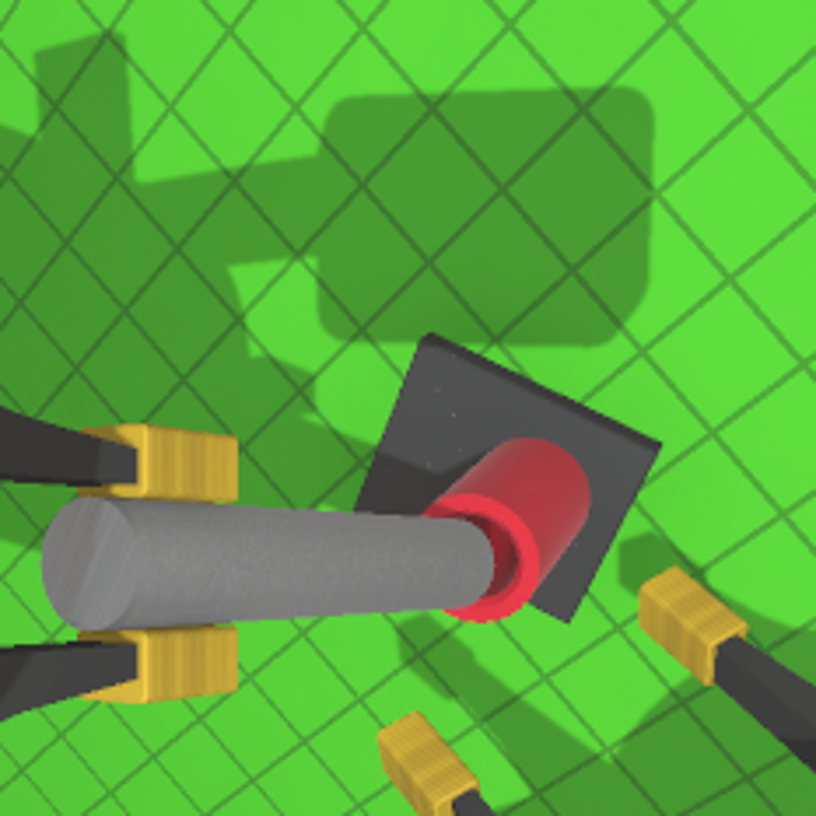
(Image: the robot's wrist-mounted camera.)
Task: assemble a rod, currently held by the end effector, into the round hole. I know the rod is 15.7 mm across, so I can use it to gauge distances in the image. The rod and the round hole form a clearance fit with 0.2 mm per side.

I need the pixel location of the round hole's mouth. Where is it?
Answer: [472, 559]
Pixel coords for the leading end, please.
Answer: [454, 563]
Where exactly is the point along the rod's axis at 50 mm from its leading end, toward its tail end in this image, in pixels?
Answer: [288, 563]
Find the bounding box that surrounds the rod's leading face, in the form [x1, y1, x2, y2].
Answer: [415, 519, 494, 608]
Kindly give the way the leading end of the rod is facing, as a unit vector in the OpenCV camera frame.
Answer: [0.57, 0.00, 0.82]
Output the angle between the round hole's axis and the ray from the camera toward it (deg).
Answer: 27 degrees
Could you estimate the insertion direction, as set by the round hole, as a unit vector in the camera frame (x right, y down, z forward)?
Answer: [0.41, -0.34, 0.84]
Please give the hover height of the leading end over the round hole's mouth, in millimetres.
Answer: 9.2 mm
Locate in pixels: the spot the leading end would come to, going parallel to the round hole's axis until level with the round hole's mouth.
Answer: [470, 546]
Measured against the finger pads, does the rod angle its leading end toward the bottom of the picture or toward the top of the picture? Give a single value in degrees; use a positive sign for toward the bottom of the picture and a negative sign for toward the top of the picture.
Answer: 0
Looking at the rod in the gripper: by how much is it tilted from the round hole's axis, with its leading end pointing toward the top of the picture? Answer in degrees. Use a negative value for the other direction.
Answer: -18
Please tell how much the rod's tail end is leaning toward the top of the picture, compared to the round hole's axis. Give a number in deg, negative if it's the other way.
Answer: 18
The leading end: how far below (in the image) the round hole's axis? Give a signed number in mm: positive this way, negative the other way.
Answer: -2.5
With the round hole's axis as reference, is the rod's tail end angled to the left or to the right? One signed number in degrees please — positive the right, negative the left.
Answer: -11
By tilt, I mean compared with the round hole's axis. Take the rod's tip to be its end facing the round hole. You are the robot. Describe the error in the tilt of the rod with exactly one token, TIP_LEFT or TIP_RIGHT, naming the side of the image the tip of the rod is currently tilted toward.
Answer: TIP_RIGHT
